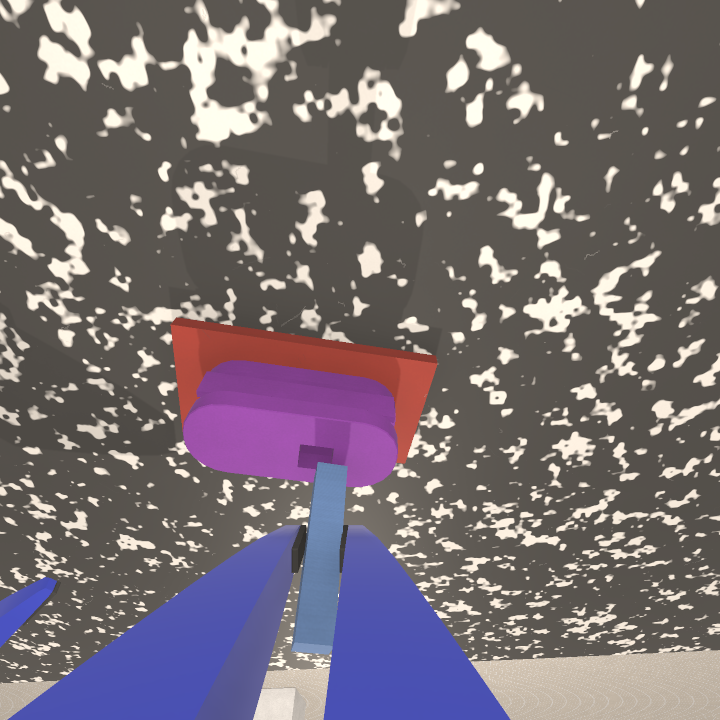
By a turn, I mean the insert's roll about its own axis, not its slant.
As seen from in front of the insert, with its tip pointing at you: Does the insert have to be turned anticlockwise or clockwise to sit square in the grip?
Clockwise

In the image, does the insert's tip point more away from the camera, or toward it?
Away
